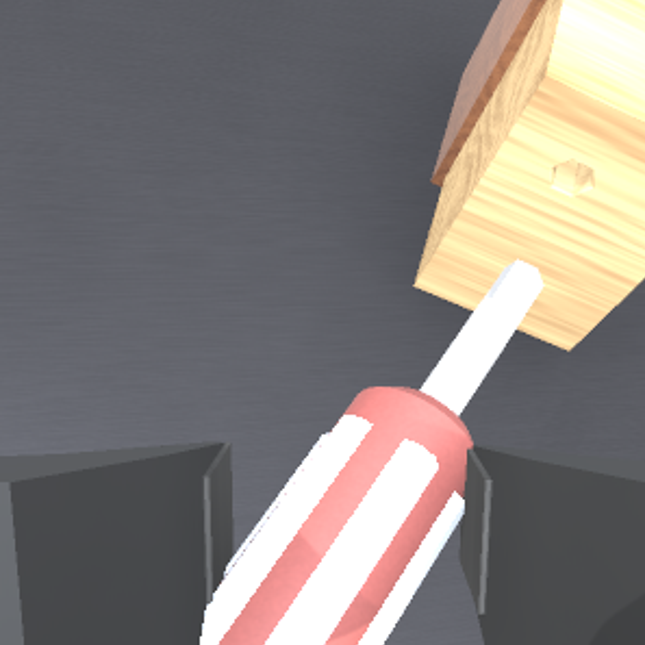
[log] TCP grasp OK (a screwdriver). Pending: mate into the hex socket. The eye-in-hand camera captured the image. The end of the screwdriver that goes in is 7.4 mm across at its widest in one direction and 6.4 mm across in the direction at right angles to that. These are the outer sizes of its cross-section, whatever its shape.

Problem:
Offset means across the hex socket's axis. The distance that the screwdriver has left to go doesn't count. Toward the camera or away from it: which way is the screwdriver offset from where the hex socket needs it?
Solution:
Toward

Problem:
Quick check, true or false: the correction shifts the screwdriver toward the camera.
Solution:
False

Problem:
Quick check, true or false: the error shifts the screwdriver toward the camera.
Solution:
True

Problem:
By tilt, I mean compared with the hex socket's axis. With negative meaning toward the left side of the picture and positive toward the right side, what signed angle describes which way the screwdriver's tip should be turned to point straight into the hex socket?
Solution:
-17°

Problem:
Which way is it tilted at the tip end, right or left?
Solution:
right

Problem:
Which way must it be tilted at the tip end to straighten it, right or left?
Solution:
left

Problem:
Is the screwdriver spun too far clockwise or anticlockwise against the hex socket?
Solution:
anticlockwise

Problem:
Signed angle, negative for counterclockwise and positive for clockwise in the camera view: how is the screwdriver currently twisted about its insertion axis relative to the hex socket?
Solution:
-16°

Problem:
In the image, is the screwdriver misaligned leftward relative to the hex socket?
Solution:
Yes

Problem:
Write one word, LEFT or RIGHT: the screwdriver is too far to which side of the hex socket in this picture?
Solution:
LEFT

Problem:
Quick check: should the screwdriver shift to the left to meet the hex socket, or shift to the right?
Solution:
It should shift to the right.

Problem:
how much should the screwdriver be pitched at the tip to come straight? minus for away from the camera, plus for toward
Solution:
+2°

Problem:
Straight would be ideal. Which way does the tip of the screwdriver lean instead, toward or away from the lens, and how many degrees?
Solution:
Away from the lens, 2°

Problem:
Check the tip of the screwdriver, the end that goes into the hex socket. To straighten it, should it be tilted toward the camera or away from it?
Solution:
Toward the camera
